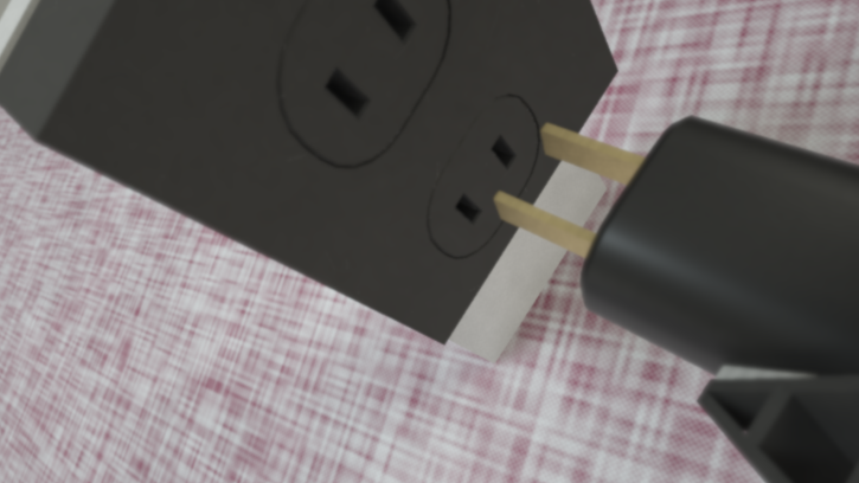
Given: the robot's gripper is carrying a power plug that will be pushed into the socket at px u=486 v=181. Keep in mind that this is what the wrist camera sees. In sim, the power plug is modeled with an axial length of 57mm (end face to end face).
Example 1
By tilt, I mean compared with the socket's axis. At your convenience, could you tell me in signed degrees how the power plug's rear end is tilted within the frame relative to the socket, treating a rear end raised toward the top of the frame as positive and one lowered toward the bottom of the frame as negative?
-2°
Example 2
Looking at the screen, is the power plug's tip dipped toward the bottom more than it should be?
No
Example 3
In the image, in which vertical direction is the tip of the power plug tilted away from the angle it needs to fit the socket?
Up
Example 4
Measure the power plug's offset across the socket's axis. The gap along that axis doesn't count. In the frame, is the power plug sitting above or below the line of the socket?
Above
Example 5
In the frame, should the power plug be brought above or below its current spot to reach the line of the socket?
Below
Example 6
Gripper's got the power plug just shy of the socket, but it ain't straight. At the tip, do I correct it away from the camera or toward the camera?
Away
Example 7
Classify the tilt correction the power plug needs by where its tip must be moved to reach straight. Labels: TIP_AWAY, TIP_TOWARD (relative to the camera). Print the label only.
TIP_AWAY
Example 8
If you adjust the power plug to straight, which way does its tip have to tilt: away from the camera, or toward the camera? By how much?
Away from the camera, 10 degrees
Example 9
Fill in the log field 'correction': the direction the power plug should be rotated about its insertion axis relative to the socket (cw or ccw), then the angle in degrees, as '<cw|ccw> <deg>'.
ccw 8
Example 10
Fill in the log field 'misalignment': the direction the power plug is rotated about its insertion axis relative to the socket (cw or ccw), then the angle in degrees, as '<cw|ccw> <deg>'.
cw 8
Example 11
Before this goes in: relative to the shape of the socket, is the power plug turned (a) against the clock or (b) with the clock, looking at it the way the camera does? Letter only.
b
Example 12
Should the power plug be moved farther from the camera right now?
Yes
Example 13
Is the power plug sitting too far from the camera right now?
No
